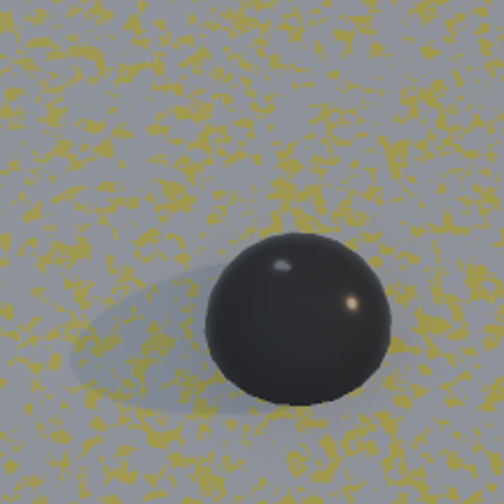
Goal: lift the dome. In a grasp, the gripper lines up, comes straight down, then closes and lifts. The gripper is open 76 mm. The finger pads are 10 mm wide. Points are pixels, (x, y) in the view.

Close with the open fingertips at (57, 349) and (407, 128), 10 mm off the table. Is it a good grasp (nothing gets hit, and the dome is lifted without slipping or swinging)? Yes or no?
No
